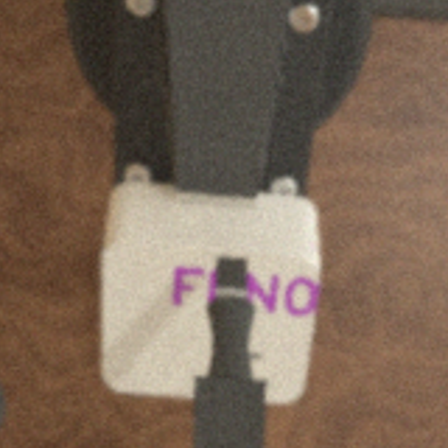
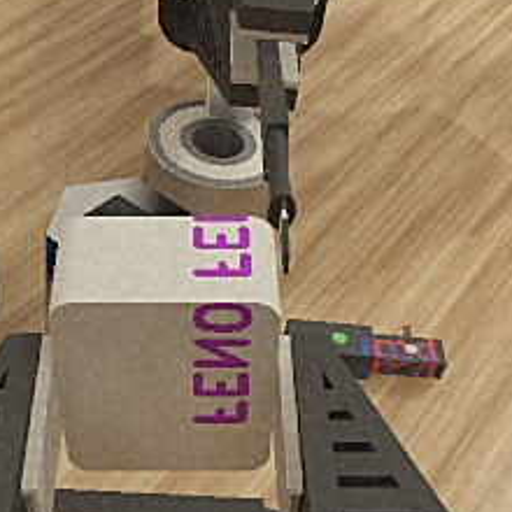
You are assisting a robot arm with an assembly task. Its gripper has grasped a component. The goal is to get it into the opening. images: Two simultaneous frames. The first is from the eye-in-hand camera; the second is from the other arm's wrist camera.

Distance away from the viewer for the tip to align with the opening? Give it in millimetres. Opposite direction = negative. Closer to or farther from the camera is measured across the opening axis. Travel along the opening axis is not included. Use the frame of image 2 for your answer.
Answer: -4.2
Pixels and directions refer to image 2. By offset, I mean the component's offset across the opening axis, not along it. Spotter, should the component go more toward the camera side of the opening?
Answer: Yes
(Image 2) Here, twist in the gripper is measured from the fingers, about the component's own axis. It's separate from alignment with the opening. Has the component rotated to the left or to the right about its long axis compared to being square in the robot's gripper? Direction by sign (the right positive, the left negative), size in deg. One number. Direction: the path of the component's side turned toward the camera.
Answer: -5
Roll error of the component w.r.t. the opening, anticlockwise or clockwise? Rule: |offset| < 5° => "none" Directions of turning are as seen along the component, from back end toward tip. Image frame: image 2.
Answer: none
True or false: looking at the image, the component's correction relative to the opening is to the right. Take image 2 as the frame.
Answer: False
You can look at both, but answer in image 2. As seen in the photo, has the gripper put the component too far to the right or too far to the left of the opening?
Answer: It has put it too far to the right.
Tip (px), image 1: (232, 259)
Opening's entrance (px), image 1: (246, 355)
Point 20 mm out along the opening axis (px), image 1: (245, 442)
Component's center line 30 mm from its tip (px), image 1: (229, 399)
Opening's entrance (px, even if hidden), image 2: (132, 273)
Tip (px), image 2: (286, 263)
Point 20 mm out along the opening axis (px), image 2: (138, 183)
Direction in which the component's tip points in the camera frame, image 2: [0.00, 0.74, -0.67]
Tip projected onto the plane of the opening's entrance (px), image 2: (289, 294)
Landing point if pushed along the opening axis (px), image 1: (232, 233)
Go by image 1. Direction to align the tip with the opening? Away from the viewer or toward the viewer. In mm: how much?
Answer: Away, 21.2 mm
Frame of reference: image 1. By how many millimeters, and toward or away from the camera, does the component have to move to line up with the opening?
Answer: 21.2 mm away from the camera.
